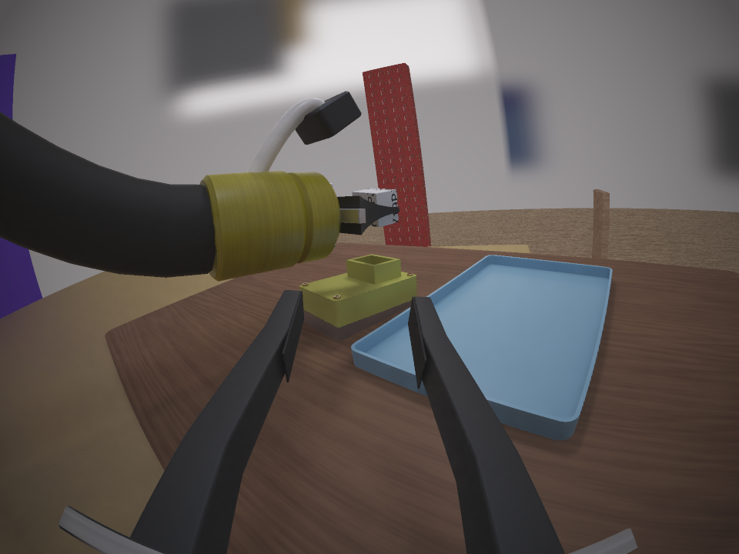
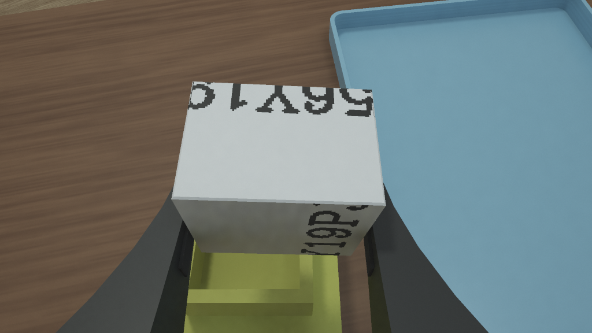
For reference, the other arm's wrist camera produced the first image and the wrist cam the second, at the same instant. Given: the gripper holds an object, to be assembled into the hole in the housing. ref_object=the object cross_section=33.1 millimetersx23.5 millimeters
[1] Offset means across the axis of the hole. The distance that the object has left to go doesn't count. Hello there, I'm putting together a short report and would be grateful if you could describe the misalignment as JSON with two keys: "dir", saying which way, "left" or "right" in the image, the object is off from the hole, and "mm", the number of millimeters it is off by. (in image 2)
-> {"dir": "right", "mm": 11.2}
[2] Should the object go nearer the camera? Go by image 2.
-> No
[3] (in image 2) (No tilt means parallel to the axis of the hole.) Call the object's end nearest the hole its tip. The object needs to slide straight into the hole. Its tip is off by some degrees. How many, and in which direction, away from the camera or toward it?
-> 6 degrees, away from the camera.
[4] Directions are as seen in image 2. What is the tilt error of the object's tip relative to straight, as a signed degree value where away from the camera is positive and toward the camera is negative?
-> +6°
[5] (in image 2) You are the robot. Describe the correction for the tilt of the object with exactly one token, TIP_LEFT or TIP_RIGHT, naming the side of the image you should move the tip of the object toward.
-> TIP_RIGHT
